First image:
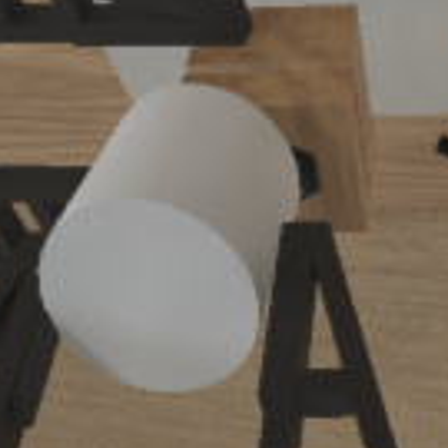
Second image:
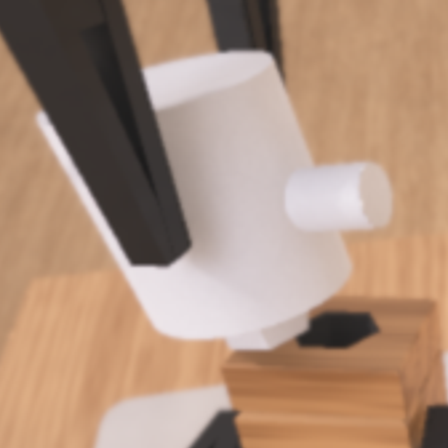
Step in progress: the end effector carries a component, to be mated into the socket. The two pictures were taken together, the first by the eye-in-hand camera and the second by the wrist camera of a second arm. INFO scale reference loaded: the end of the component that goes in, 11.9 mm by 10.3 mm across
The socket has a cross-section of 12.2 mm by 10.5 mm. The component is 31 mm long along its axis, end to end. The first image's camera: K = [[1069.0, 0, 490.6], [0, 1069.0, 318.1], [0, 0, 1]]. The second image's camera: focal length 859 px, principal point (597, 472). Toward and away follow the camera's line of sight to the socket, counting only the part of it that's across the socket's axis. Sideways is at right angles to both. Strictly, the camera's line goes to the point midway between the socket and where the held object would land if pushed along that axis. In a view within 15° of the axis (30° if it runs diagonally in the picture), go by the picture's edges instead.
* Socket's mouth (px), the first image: (277, 174)
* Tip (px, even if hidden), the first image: (217, 155)
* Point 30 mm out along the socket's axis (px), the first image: (252, 340)
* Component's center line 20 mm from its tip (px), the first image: (177, 242)
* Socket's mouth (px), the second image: (335, 329)
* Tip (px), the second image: (271, 329)
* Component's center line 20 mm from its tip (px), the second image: (202, 184)
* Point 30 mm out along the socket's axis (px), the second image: (292, 104)
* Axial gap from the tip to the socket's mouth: 3 mm
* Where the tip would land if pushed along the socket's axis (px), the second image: (276, 349)
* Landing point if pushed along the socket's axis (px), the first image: (220, 141)

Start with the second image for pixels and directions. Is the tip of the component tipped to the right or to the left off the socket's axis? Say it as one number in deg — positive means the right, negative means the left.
+11

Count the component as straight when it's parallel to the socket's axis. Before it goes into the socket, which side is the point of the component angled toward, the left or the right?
It's angled toward the right.

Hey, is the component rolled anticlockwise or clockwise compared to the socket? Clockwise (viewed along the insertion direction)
Clockwise

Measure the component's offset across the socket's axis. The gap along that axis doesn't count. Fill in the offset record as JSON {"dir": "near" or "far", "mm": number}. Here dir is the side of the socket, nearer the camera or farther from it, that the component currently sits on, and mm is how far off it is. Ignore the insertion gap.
{"dir": "near", "mm": 3}

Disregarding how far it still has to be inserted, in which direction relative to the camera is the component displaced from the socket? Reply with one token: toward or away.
toward

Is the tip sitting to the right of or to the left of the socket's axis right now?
Left

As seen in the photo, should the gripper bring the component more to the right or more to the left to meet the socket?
It should bring it more to the right.

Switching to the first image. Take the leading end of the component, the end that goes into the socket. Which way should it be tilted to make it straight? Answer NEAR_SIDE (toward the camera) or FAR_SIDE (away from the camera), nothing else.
NEAR_SIDE

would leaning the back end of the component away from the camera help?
yes
